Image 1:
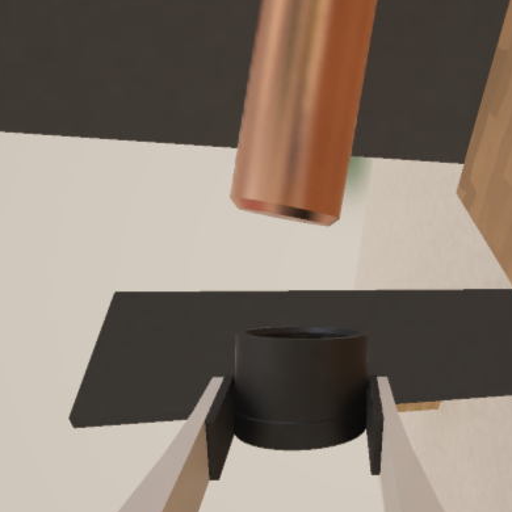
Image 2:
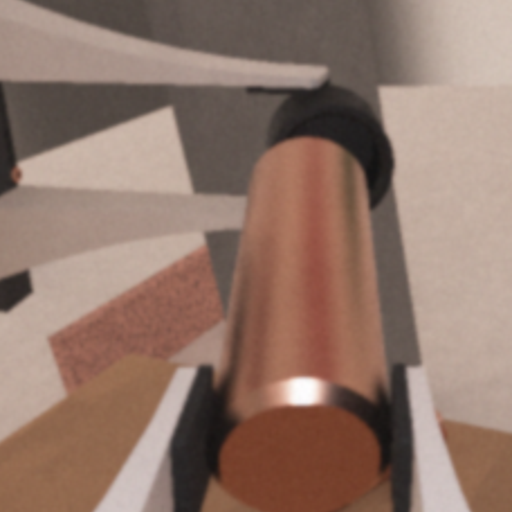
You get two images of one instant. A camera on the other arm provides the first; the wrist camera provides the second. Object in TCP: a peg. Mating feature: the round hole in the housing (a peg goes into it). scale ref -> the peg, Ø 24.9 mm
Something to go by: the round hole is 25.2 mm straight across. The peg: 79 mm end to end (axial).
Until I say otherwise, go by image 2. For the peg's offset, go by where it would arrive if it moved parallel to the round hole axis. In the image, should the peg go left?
No

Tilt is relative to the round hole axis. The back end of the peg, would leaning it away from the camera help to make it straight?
No

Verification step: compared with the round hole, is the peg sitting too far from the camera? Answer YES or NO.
NO

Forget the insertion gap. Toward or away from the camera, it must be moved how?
Away from the camera

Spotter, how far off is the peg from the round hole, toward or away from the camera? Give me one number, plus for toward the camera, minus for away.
+5.8 mm

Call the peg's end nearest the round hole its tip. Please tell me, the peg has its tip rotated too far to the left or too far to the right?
Too far to the right.

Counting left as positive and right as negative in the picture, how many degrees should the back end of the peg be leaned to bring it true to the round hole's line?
-6°

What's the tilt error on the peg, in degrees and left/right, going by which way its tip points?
6° right
